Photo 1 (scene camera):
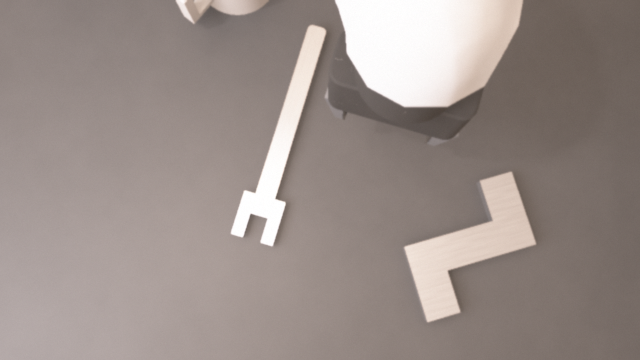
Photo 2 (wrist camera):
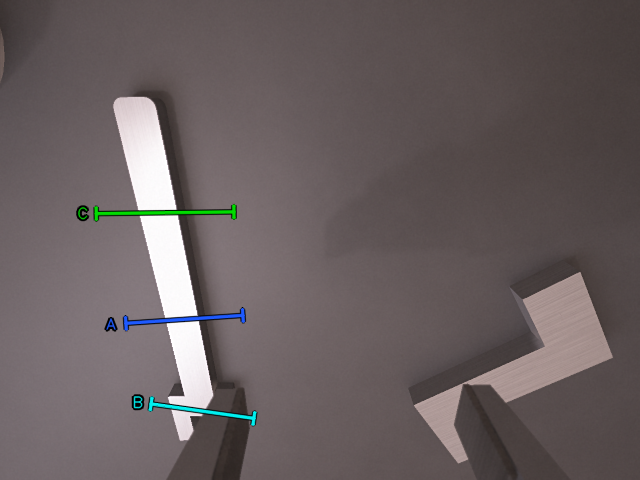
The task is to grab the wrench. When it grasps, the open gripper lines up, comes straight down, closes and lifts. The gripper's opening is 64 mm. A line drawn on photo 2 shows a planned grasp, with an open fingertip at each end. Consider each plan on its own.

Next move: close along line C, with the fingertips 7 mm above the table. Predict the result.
It's held firmly, and lifts cleanly.

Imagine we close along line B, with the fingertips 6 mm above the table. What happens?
It swings in the fingers, since they grip too far from its center of mass.
